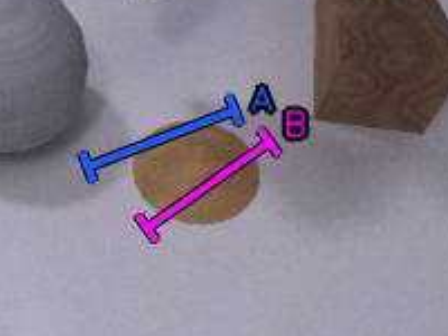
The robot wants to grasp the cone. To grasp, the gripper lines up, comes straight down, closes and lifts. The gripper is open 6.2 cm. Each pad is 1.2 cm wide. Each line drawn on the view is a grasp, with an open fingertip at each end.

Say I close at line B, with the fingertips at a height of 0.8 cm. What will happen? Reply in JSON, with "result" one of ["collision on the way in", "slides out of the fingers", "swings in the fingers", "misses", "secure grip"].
{"result": "slides out of the fingers"}
